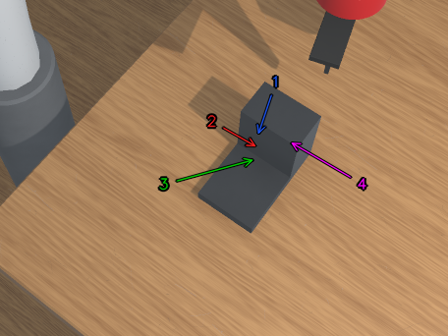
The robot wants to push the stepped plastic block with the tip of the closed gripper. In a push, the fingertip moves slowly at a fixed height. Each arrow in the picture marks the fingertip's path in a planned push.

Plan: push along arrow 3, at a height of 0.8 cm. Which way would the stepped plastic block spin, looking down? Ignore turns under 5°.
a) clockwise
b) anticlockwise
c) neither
b
